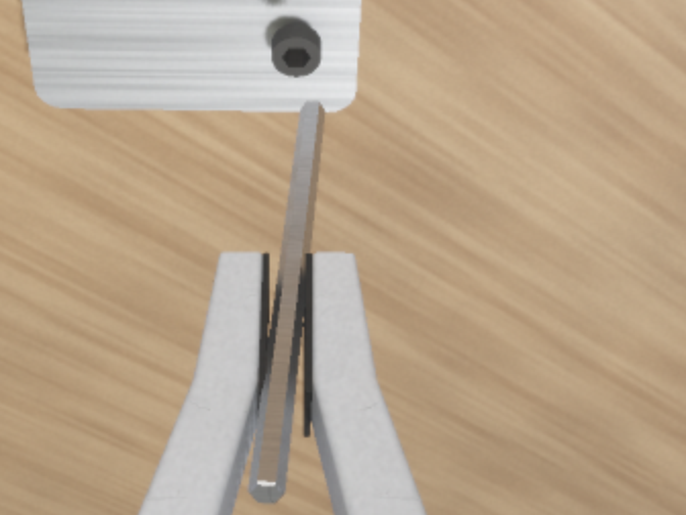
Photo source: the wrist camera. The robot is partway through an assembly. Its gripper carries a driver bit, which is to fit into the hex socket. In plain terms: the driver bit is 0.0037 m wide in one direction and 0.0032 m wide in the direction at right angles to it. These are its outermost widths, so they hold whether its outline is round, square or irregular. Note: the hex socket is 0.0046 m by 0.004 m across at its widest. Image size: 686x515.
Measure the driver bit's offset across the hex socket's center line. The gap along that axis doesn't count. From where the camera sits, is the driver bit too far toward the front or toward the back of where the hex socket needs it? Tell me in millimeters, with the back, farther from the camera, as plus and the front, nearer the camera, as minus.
-1.1 mm
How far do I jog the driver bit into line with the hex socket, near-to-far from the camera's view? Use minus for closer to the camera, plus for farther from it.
+1.1 mm
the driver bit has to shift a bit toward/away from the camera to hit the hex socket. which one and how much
away, 1.1 mm
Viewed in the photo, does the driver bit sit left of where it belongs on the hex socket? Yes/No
No
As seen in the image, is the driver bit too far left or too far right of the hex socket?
Too far right
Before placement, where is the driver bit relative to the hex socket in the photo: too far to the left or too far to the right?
It's too far to the right.
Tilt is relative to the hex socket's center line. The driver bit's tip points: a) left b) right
b
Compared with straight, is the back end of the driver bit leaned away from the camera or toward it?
Toward the camera
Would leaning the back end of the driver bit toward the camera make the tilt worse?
Yes
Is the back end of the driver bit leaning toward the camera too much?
Yes
